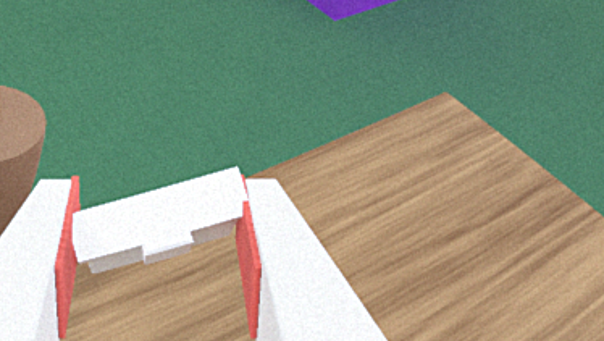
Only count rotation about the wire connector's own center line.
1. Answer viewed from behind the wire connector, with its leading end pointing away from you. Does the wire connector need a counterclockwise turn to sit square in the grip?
No
